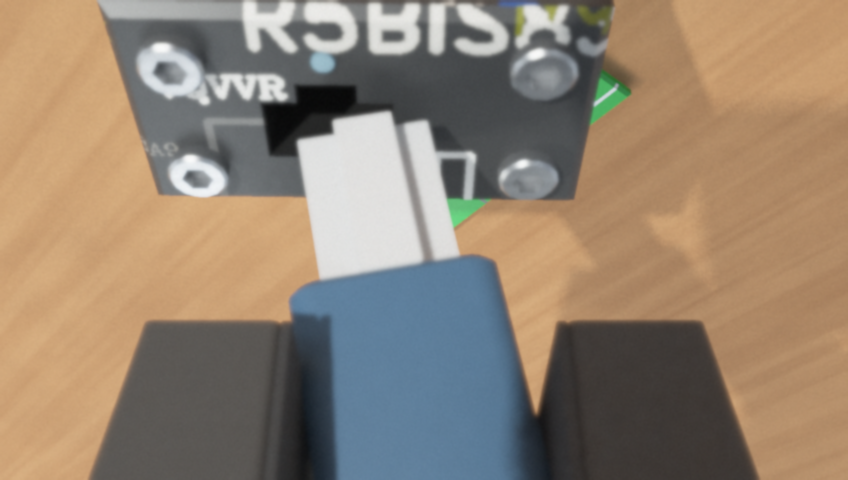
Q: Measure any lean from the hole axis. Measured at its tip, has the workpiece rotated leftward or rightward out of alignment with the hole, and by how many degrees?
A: Leftward, 13°
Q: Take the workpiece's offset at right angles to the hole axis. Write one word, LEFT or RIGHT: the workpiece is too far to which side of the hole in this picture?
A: RIGHT
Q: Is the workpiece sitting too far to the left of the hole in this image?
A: No
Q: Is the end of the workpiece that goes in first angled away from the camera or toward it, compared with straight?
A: toward
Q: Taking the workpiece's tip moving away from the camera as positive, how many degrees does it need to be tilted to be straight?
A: 10°
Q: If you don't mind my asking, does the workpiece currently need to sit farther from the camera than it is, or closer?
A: farther
